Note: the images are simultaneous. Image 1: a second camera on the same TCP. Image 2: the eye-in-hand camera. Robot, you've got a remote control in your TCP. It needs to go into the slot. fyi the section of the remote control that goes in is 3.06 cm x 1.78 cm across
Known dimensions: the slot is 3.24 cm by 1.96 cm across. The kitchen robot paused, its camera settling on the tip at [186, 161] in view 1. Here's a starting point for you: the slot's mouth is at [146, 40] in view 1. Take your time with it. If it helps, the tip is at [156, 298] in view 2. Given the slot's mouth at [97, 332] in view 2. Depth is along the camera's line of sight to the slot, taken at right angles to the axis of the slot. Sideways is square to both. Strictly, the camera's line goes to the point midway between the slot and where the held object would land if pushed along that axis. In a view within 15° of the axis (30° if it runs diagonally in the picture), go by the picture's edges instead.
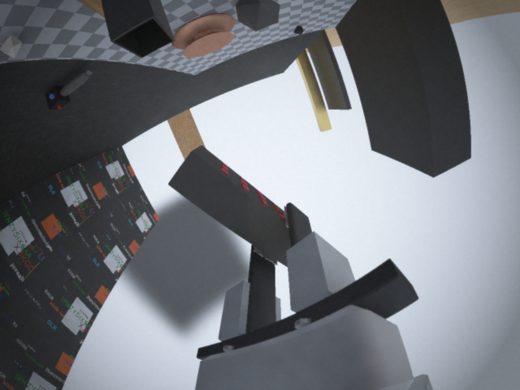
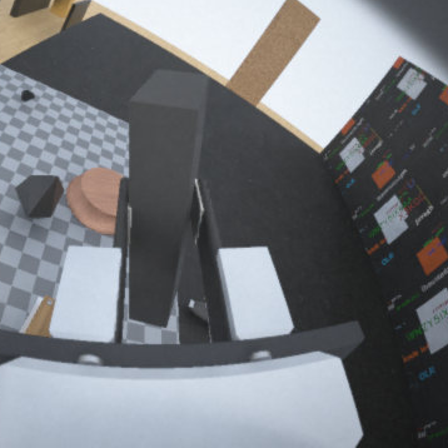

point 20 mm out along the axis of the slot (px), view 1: [158, 72]
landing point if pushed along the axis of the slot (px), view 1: [139, 43]
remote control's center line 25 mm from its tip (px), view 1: [226, 192]
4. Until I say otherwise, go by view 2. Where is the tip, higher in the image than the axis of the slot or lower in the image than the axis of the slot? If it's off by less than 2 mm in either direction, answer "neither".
lower
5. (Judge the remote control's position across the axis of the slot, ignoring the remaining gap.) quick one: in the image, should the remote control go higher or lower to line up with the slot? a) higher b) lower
a
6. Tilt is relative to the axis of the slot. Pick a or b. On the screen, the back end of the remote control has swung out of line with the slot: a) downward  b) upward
b
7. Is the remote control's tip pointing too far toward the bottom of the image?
Yes
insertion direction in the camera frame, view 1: [-0.34, -0.86, -0.38]
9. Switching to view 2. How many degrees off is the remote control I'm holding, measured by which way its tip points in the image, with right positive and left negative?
27°
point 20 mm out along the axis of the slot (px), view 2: [110, 323]
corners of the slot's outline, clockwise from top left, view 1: [114, 41], [152, 18], [173, 41], [142, 57]
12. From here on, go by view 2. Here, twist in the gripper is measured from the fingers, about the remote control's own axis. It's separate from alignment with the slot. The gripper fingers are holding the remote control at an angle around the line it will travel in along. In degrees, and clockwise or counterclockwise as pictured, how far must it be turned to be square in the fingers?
16 degrees, counterclockwise
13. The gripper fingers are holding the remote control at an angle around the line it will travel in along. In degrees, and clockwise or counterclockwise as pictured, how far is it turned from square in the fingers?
16 degrees, clockwise
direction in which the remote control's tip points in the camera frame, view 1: [-0.74, -0.59, -0.31]
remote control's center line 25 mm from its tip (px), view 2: [159, 267]
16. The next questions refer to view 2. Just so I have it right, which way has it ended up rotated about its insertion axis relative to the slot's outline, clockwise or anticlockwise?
Clockwise
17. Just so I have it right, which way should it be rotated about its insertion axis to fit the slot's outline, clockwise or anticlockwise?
Anticlockwise
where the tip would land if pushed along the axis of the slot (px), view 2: [101, 337]
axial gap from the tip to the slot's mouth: 66.8 mm
